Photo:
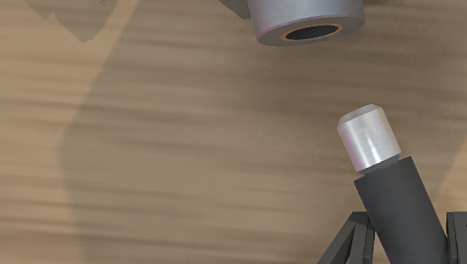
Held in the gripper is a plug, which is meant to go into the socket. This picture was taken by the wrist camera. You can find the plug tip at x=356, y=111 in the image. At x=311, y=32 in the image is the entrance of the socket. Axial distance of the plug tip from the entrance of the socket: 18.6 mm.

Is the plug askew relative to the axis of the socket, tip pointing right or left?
left
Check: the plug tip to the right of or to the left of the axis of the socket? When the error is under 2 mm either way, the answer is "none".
right
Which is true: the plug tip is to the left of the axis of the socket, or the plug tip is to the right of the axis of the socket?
right
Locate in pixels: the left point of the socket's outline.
x=285, y=37
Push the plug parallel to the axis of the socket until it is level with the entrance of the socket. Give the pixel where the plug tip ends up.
x=339, y=27
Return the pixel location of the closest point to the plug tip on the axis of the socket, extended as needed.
x=329, y=116
